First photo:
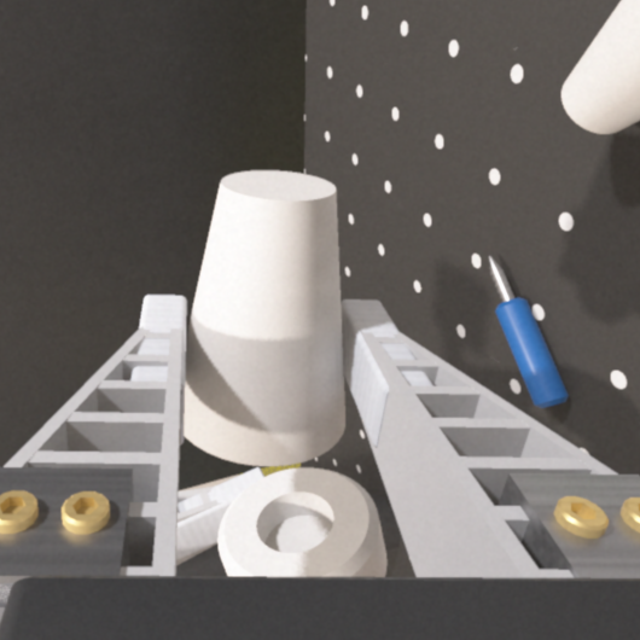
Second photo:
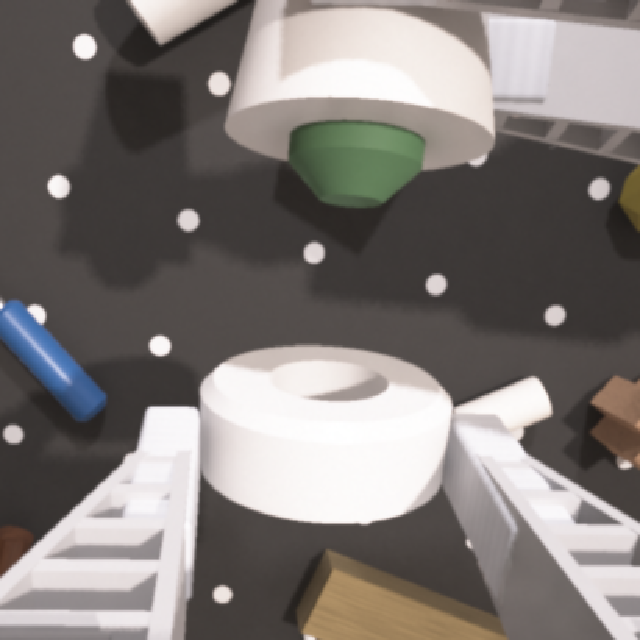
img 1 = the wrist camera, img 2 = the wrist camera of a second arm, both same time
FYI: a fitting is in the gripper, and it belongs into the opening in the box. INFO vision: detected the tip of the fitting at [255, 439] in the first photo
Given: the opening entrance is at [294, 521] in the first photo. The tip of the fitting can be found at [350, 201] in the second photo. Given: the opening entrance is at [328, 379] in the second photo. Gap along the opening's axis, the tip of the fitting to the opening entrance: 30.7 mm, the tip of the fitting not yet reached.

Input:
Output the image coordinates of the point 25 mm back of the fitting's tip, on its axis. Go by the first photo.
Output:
[263, 350]
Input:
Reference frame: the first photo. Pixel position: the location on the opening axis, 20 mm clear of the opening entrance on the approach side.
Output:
[277, 464]
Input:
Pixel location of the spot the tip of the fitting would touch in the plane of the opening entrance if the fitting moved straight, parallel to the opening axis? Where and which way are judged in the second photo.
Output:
[336, 387]
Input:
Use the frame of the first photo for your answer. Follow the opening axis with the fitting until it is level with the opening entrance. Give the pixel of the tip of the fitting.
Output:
[282, 528]
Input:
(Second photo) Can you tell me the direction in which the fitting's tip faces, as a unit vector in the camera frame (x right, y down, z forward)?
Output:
[-0.09, 0.99, 0.10]
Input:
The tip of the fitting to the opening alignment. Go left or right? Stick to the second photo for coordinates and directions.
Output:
left
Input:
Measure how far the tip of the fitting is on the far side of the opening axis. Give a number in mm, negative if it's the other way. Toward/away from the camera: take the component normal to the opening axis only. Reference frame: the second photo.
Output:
-3.6
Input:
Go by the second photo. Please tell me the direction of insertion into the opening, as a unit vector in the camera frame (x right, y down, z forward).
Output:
[-0.03, 0.92, 0.39]
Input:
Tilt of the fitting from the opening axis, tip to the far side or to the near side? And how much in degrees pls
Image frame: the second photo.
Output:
near side, 18 deg
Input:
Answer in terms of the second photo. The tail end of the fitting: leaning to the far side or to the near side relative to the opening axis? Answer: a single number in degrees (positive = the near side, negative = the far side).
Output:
-18
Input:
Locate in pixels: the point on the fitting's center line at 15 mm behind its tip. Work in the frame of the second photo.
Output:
[360, 100]
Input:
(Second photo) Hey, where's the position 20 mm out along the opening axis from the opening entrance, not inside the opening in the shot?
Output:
[336, 264]
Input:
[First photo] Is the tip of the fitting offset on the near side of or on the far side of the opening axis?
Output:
near side
